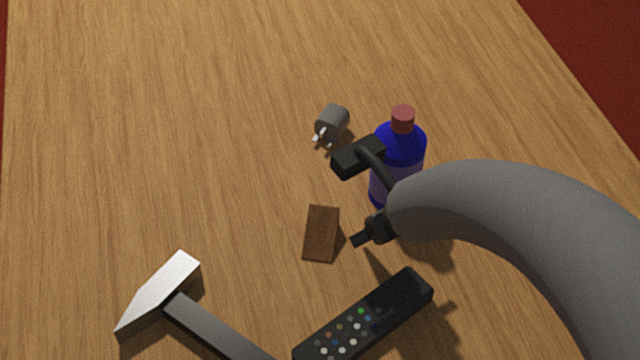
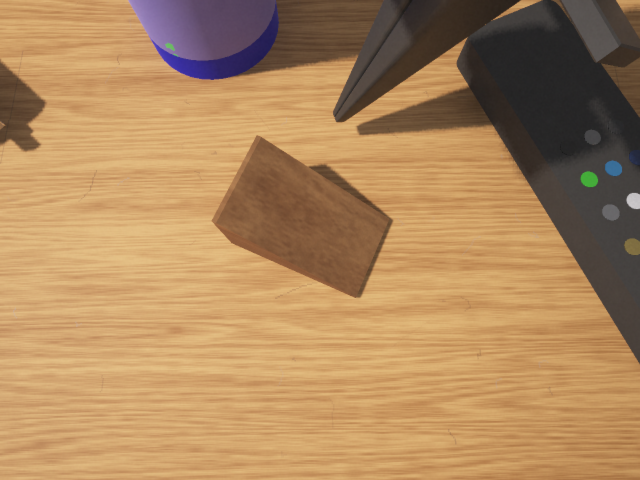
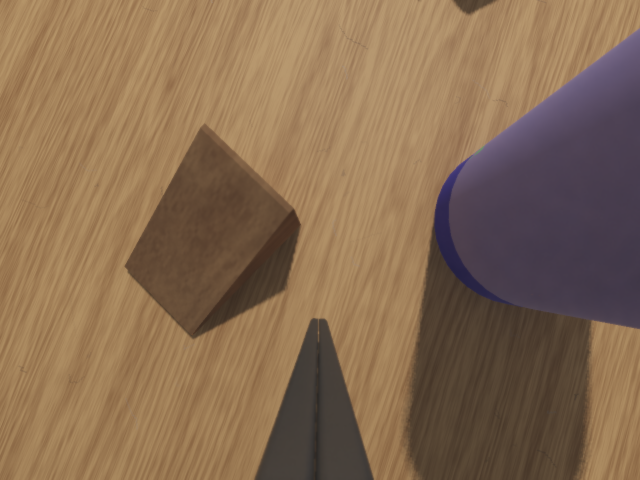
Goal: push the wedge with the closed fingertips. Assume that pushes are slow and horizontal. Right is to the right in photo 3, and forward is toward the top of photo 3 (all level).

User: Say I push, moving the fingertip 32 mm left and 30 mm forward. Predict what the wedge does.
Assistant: It slides along with almost no turn.

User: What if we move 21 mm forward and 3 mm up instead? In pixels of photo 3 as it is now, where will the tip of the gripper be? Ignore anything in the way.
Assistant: (318, 263)
